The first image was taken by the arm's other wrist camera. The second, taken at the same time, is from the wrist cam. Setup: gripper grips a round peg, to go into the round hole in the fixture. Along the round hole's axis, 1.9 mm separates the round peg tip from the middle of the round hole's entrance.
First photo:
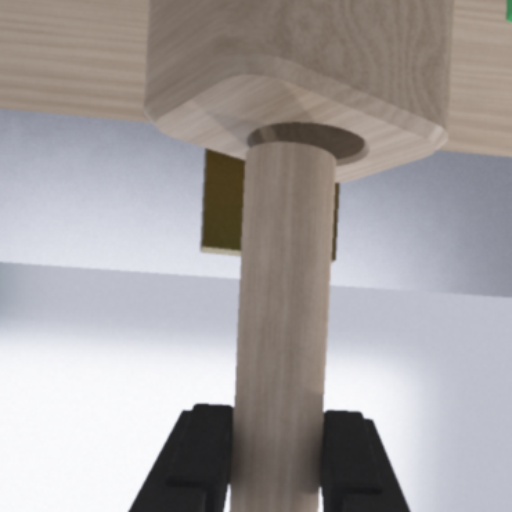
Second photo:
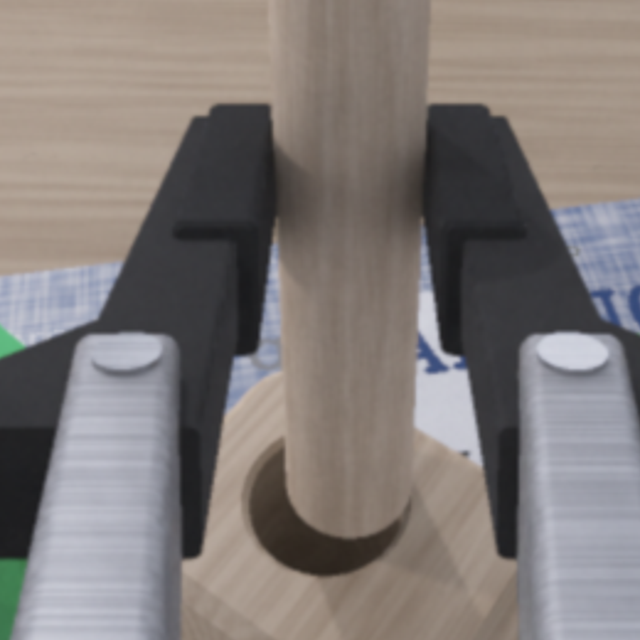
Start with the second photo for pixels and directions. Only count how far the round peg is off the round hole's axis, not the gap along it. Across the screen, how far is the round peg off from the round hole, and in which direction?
2.8 mm to the right
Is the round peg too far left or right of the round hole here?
right
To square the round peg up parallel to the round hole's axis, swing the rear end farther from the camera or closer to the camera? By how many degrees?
0°
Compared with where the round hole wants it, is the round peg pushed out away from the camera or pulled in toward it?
Pushed out
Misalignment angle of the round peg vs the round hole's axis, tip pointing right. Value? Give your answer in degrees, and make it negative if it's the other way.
0
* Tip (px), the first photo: (291, 158)
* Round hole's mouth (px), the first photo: (308, 146)
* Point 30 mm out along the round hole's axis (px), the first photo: (299, 326)
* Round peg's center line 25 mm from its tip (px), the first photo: (284, 307)
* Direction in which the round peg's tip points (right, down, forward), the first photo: [0.05, -1.00, -0.01]
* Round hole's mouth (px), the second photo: (326, 497)
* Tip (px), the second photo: (349, 479)
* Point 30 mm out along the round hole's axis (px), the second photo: (323, 325)
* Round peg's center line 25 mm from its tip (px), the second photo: (349, 336)
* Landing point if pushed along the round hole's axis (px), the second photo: (349, 488)
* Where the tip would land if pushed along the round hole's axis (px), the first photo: (291, 147)
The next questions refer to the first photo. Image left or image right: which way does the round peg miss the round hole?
Image left
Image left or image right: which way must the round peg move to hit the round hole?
Image right
